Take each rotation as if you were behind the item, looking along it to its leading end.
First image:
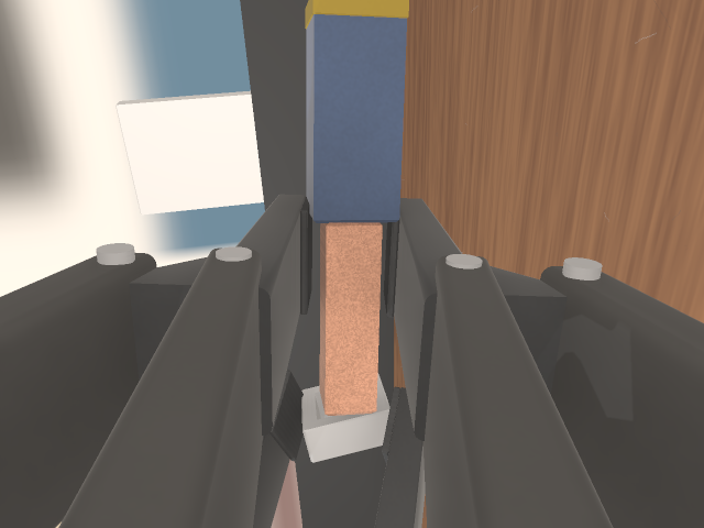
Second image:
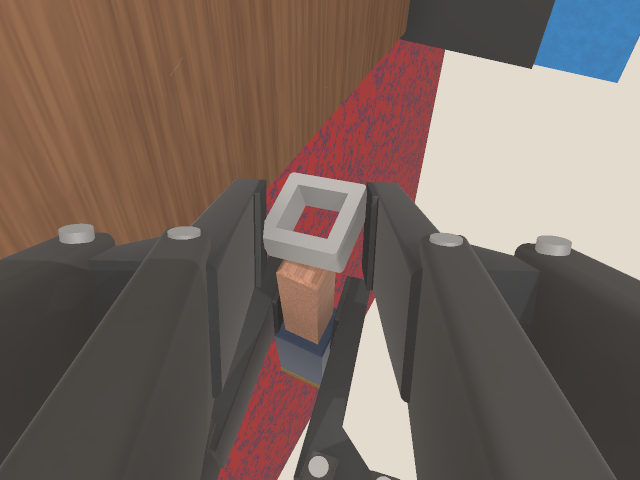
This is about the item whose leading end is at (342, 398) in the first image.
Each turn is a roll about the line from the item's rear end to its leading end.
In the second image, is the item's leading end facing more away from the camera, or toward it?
Away
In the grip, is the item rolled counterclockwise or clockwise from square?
Clockwise
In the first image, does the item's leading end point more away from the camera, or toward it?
Toward
